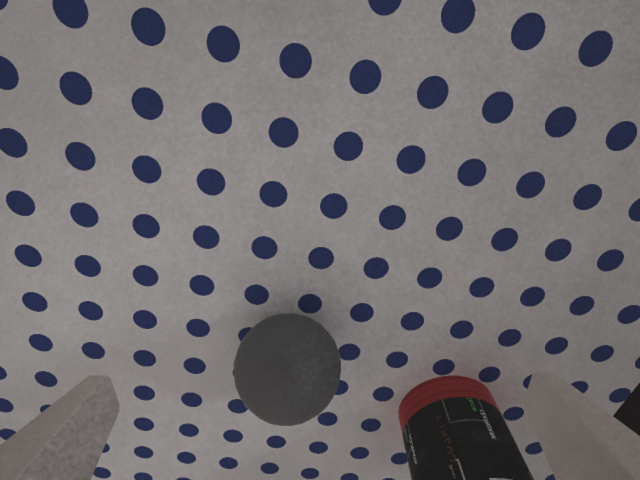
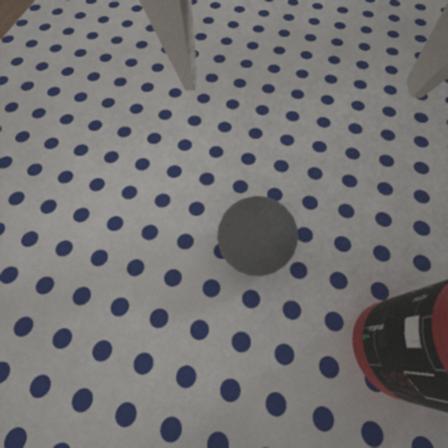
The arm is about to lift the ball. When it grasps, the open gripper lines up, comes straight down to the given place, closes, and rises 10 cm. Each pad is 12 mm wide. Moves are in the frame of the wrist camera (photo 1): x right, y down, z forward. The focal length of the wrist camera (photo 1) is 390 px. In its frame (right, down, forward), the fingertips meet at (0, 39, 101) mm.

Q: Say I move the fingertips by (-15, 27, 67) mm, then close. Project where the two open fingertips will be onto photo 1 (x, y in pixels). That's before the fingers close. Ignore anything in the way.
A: (161, 394) and (410, 392)

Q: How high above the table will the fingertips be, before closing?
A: 43 mm

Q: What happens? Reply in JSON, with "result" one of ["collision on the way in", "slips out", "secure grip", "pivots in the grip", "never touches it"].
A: {"result": "slips out"}
